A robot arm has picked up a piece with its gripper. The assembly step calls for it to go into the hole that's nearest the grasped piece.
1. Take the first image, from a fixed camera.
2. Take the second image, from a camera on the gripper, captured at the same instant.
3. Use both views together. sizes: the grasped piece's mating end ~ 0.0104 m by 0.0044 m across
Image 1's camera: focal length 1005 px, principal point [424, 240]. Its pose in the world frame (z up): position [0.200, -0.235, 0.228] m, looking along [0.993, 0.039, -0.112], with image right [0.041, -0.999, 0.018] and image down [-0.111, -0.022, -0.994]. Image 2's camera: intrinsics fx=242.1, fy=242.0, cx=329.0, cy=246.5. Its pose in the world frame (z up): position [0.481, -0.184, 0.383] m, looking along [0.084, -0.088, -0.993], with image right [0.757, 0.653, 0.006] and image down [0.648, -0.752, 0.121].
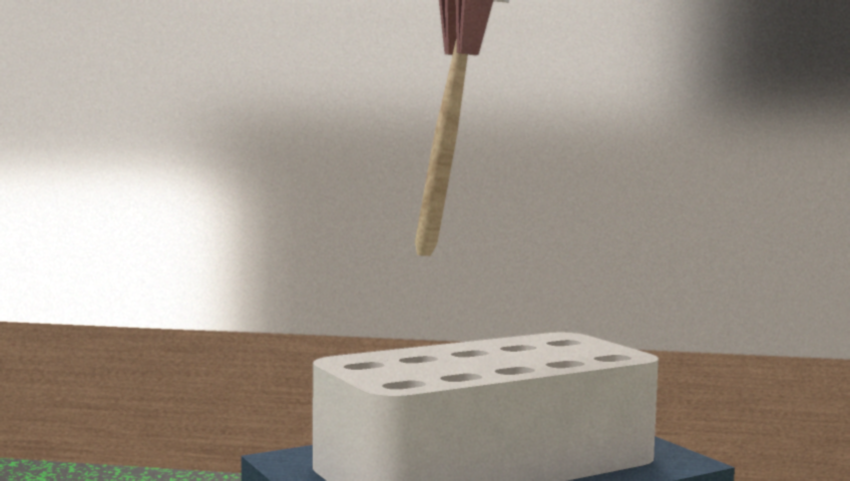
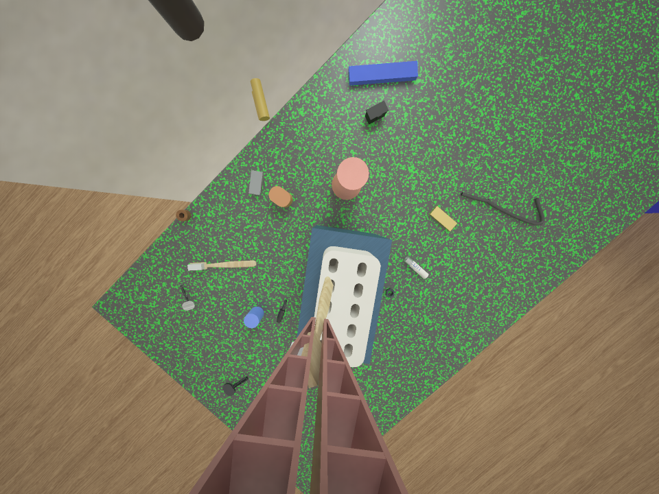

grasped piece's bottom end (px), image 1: [423, 255]
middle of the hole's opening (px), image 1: [404, 384]
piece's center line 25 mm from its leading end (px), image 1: [438, 177]
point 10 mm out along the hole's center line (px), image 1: [404, 354]
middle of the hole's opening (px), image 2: [333, 265]
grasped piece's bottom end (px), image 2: [329, 280]
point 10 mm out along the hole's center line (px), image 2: [333, 267]
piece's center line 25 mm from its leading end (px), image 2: [326, 293]
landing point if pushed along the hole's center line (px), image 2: [329, 269]
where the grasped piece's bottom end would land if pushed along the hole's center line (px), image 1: [421, 385]
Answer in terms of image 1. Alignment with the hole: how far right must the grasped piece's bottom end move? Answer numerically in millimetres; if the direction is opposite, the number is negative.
-6
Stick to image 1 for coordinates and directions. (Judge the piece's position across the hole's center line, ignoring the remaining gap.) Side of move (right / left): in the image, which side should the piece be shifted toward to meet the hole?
Left
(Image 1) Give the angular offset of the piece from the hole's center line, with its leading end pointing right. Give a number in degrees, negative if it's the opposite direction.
-9
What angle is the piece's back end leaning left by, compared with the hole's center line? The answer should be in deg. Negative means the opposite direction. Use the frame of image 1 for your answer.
-9
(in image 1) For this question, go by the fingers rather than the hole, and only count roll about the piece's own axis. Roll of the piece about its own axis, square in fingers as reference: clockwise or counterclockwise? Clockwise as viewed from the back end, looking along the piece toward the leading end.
counterclockwise
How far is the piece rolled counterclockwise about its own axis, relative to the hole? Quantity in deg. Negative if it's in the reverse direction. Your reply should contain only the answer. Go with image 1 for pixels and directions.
32
